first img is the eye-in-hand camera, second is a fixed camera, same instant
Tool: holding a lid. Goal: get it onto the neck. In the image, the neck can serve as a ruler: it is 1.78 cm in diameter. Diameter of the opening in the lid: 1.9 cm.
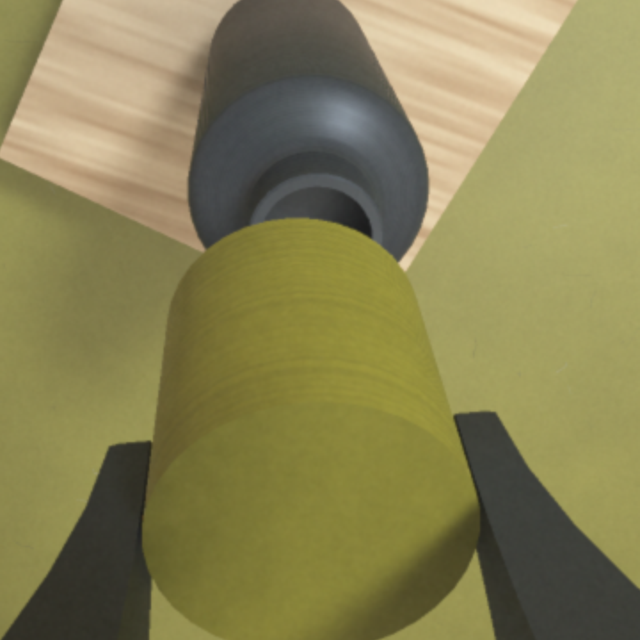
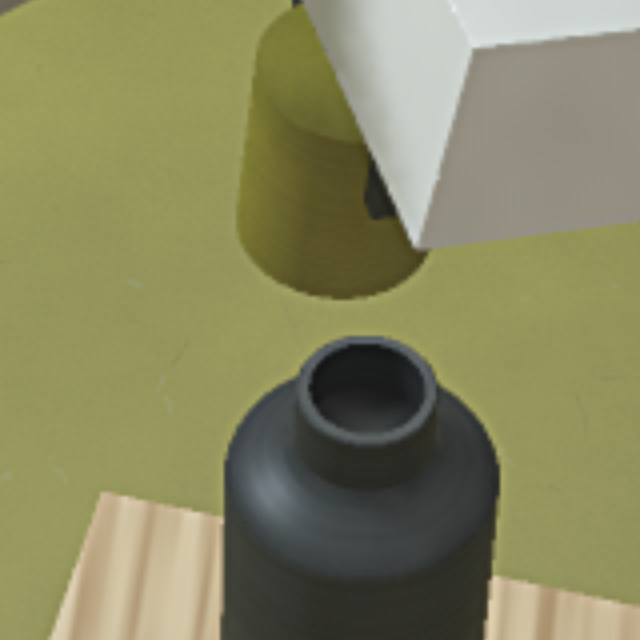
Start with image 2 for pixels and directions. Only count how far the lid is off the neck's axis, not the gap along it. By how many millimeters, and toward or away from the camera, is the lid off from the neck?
6.1 mm toward the camera.
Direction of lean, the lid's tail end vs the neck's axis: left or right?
right
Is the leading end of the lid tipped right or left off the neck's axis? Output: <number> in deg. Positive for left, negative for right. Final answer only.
4
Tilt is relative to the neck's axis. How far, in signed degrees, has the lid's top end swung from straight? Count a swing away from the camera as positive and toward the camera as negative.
+2°
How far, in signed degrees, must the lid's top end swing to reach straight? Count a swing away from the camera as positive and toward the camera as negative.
-2°
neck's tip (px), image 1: (316, 240)
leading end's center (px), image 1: (294, 331)
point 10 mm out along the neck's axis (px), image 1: (321, 272)
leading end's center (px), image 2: (333, 226)
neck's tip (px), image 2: (367, 388)
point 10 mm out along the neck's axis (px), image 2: (370, 337)
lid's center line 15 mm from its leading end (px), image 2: (347, 138)
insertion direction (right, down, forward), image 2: [-0.04, 0.63, 0.78]
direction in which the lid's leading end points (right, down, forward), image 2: [-0.11, 0.64, 0.76]
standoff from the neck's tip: 37.2 mm
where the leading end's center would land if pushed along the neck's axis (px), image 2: (324, 424)
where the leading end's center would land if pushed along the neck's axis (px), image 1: (282, 191)
